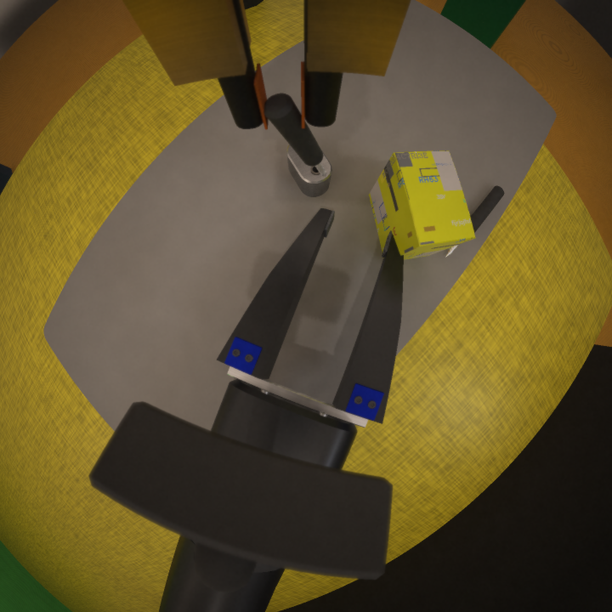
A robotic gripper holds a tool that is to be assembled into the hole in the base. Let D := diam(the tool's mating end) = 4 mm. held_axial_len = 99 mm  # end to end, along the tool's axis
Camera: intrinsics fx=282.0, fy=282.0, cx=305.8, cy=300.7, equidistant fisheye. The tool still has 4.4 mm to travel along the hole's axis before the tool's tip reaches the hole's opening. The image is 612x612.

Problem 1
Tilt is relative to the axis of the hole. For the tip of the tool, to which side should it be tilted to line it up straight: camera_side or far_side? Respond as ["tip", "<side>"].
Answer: ["tip", "camera_side"]
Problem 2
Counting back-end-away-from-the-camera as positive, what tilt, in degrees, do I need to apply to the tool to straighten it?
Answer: 9 degrees
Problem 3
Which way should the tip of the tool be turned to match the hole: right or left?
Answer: Left
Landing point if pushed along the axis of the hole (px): (325,178)
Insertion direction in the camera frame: [0.00, 0.00, 1.00]
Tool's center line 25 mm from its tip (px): (317,164)
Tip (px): (325,176)
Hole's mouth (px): (316,169)
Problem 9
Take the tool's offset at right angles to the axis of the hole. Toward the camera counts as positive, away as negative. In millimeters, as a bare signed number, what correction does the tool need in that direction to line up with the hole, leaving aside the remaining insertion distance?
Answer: -6.9
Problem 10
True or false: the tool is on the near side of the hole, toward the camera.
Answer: True
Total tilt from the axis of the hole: 16°
